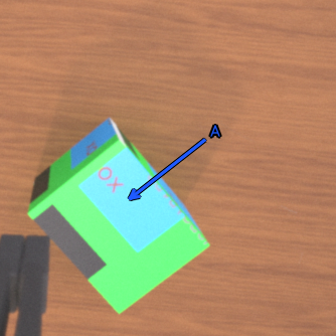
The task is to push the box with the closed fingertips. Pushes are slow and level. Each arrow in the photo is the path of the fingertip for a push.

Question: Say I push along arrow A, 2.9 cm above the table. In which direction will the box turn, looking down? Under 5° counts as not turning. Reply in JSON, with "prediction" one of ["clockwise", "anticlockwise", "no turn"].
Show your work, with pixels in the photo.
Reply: The push goes from (204, 140) to (130, 198).
In the photo, it goes mostly left.
The center of mass is at (113, 208).
The push's line passes through the center of mass.
Pushing left, through the center of mass, slides it with almost no turn.
Answer: {"prediction": "no turn"}
